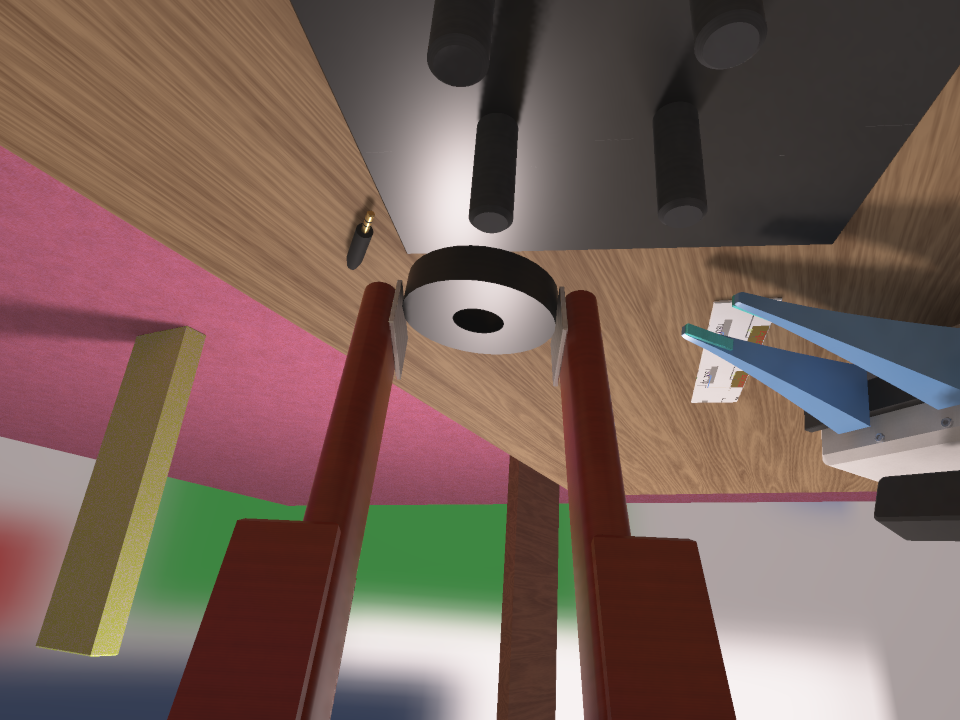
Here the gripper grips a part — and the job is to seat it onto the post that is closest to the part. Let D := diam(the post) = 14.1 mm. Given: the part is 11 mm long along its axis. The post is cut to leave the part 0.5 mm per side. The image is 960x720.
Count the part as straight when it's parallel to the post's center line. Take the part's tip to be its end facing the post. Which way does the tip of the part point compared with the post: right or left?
Right
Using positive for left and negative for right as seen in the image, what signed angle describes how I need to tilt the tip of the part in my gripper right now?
3°
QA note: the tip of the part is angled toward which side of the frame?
Right
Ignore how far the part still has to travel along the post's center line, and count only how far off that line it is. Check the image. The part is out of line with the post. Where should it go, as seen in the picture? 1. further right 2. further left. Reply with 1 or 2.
1
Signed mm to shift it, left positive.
-1 mm
